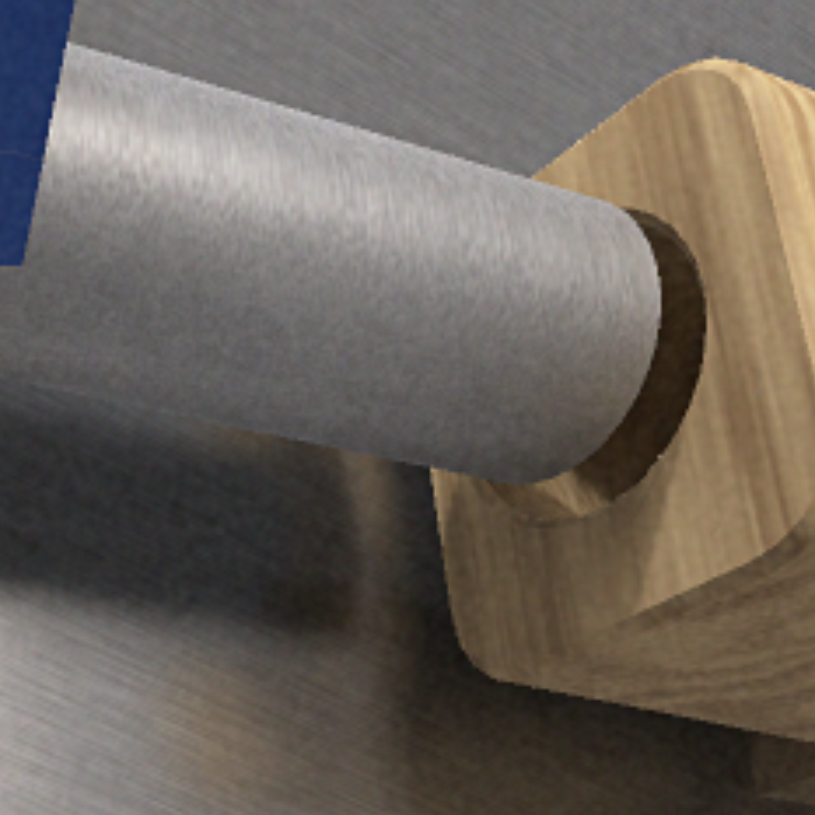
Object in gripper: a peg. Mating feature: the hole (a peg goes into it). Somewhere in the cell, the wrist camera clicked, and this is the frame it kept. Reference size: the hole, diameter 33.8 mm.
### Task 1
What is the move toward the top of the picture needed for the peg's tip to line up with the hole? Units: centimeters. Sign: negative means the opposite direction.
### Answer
-0.19
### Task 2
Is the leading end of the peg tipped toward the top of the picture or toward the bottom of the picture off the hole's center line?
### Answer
up
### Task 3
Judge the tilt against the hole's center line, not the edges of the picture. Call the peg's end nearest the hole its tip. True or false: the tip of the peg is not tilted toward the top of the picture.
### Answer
False
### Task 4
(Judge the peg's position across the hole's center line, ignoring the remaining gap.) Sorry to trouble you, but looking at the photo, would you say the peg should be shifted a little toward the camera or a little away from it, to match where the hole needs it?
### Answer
away
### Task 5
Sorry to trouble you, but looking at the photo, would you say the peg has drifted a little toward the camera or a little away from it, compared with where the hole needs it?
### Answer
toward
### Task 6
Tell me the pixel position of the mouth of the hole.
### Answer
[571, 368]
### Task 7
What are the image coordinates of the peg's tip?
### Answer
[541, 341]
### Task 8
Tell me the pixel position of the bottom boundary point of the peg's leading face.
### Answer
[492, 479]
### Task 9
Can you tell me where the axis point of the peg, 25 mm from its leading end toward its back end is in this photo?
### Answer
[358, 295]
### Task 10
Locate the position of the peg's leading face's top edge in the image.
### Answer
[592, 198]
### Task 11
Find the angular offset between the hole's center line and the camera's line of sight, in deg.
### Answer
48
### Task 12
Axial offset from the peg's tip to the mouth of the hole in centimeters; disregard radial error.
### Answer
0.71 cm
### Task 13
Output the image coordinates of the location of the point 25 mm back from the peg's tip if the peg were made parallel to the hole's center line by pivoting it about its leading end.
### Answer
[357, 287]
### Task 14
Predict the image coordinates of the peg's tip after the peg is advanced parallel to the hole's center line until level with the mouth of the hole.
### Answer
[591, 356]
